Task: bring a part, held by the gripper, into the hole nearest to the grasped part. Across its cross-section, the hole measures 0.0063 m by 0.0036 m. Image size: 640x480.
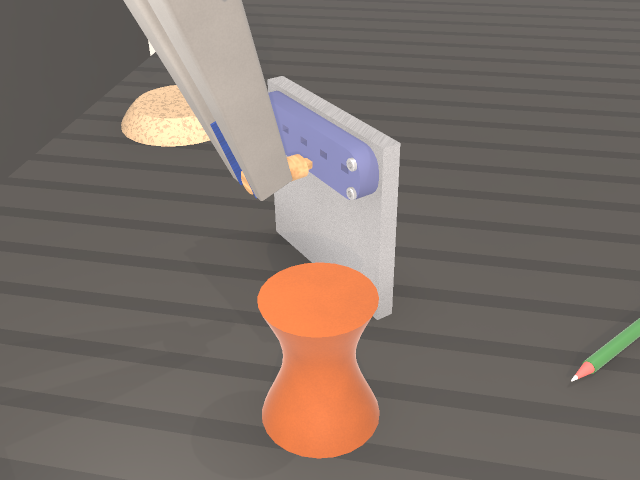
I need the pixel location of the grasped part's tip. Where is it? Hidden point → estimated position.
(310, 162)
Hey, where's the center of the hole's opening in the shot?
(323, 154)
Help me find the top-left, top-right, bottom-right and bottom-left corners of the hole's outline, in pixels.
(319, 148), (326, 153), (327, 160), (320, 155)
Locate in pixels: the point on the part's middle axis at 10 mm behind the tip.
(292, 168)
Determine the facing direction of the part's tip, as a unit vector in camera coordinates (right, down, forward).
[0.84, -0.31, 0.44]
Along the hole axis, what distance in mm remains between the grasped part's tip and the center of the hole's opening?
10.6 mm
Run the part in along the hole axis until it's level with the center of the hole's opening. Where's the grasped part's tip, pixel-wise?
(328, 156)
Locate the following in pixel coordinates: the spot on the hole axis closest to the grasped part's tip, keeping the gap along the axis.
(305, 160)
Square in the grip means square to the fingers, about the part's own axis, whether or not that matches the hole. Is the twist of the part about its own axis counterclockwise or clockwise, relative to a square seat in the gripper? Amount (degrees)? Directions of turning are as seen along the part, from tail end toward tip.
Can't tell exactly from this view: probably between 25° clockwise and 12° counterclockwise. I'd look again from closer, or from another side.
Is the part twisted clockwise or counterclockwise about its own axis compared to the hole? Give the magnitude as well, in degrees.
Unclear from this view: probably between 32° clockwise and 5° counterclockwise. A closer look or another angle would help.
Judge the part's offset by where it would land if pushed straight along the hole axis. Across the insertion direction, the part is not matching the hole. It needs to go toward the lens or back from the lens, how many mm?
Back from the lens, 4.0 mm.
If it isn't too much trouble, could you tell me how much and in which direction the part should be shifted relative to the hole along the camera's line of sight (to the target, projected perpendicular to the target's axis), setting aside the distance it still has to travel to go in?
4.0 mm away from the camera
